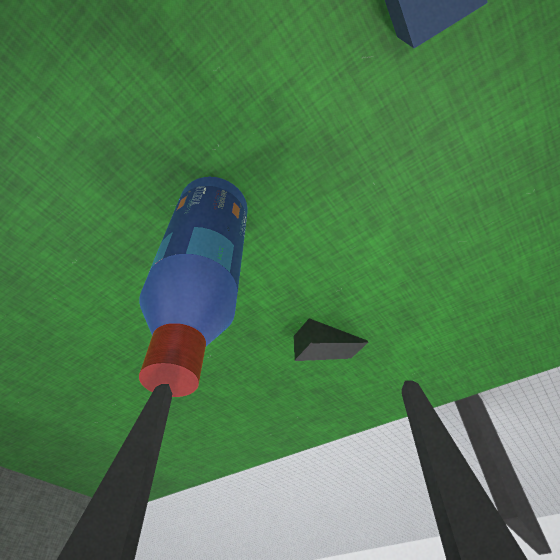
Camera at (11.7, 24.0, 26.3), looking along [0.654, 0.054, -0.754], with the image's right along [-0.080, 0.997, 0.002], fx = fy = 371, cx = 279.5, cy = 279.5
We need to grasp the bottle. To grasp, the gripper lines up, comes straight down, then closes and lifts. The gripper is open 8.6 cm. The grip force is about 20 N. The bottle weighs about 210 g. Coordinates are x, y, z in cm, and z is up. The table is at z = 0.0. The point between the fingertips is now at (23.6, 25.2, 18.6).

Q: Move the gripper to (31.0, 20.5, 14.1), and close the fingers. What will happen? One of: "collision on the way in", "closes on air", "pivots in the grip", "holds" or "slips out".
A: closes on air

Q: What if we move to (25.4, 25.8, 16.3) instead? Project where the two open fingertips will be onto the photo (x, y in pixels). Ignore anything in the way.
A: (199, 367) and (391, 365)

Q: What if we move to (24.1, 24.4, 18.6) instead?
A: (148, 394) and (376, 391)
